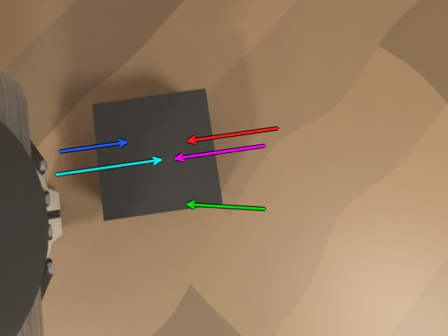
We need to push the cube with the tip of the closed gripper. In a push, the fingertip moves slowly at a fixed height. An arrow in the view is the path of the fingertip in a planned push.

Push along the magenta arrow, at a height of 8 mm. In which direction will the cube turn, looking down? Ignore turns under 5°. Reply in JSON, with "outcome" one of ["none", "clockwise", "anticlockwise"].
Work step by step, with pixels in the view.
The push goes from [264, 145] to [176, 158].
In the view, it goes mostly left.
The center of mass is at [160, 157].
The push's line passes through the center of mass.
Pushing left, through the center of mass, slides it with almost no turn.
Answer: {"outcome": "none"}
